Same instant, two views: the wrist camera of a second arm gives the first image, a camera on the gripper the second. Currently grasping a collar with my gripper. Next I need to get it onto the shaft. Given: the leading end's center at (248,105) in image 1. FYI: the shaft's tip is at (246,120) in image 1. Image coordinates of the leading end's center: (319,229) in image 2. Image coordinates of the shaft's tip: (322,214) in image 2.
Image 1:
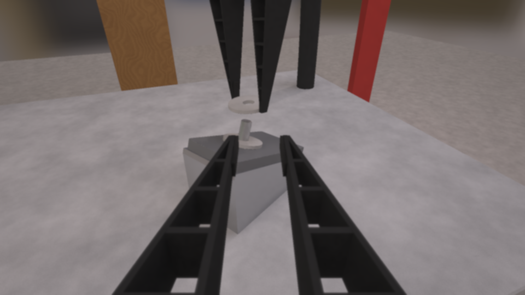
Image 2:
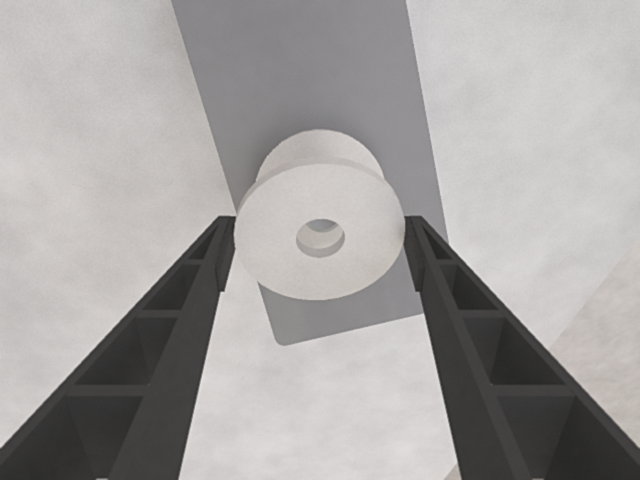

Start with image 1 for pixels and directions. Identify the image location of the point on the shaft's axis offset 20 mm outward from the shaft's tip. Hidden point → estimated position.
(250,103)
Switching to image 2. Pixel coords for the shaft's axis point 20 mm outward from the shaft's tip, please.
(325,232)
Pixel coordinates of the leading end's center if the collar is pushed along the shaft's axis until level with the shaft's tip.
(317,214)
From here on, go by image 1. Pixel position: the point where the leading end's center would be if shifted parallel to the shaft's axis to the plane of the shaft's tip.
(246,119)
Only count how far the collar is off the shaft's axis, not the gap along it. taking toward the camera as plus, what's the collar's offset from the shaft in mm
-1 mm
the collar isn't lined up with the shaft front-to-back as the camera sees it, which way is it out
back, away from the camera
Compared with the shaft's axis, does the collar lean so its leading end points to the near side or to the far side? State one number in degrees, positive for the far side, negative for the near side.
15
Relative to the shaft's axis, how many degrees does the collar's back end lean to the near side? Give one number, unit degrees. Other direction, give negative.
15
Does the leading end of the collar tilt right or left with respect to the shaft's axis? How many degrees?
14 deg right
